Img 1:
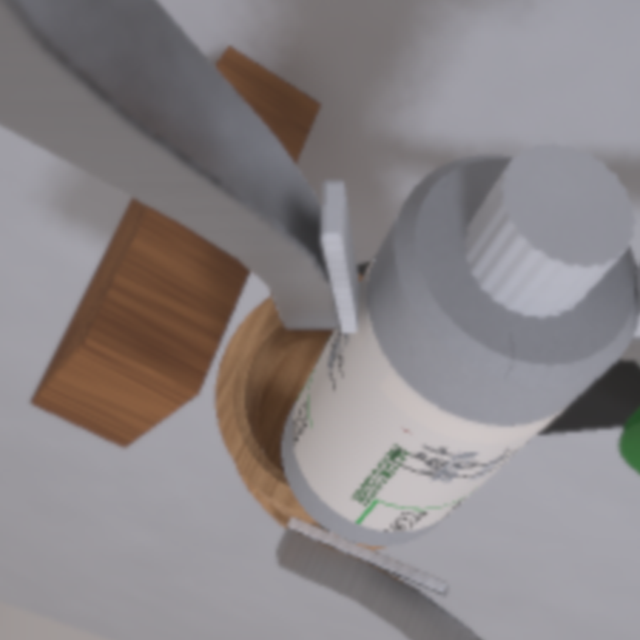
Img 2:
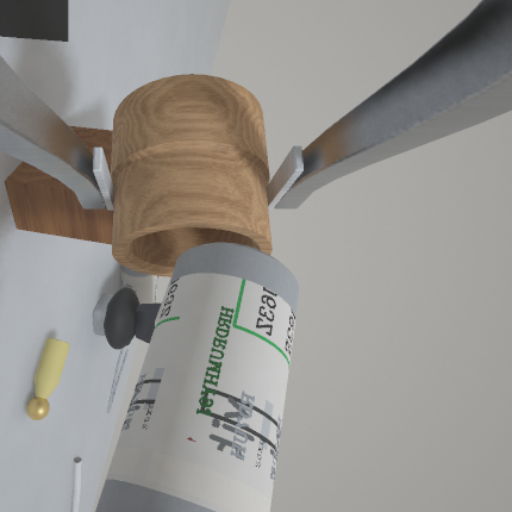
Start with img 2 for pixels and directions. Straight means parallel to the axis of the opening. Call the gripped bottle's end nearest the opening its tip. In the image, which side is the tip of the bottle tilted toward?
Right

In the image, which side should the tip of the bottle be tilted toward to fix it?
Left

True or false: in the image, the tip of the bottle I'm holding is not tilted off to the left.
True

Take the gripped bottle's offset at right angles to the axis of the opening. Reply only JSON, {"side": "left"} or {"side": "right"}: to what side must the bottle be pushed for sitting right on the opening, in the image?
{"side": "left"}

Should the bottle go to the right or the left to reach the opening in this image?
The left

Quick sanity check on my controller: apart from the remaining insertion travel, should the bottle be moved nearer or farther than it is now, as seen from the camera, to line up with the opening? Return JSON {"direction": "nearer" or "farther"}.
{"direction": "farther"}

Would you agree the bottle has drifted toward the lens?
Yes

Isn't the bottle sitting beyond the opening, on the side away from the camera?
No

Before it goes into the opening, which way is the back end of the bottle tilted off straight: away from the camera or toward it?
The back end is tilted 15° toward the camera.

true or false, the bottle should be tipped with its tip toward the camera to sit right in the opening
true
